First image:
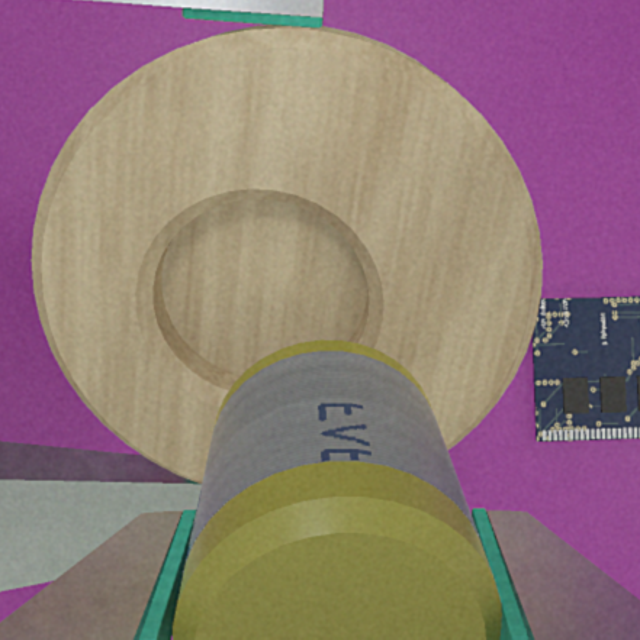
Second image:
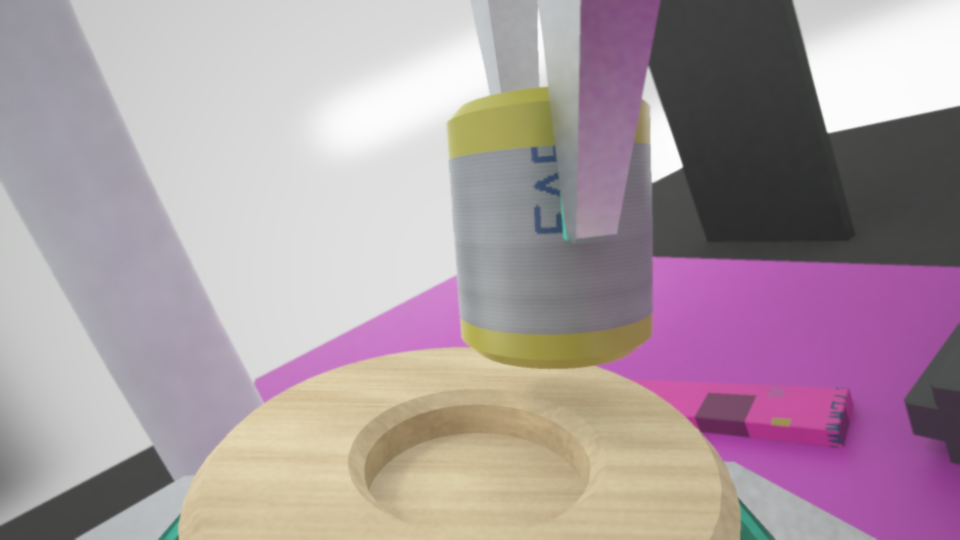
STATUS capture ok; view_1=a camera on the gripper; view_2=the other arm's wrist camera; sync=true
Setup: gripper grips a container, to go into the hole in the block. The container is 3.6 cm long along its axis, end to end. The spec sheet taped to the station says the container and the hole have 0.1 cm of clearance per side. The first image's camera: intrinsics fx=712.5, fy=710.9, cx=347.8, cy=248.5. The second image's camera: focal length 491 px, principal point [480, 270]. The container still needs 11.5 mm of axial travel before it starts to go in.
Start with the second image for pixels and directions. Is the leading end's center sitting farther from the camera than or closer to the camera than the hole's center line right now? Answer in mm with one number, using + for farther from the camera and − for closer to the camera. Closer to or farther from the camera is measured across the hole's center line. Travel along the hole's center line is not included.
11.7
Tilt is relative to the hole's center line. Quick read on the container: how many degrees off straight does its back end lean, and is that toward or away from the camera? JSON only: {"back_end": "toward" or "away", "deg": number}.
{"back_end": "away", "deg": 2.5}
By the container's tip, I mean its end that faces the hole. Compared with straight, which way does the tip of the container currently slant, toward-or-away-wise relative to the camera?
Toward the camera
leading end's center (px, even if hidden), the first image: [325, 434]
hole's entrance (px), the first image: [260, 308]
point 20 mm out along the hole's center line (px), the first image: [242, 380]
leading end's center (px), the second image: [554, 340]
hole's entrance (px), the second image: [477, 443]
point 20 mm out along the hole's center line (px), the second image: [476, 307]
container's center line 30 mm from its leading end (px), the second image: [546, 146]
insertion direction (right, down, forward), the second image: [0.00, 0.98, 0.20]
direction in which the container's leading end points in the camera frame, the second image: [0.06, 0.99, 0.15]
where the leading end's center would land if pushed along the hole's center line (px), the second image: [552, 407]
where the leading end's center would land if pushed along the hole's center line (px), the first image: [326, 389]
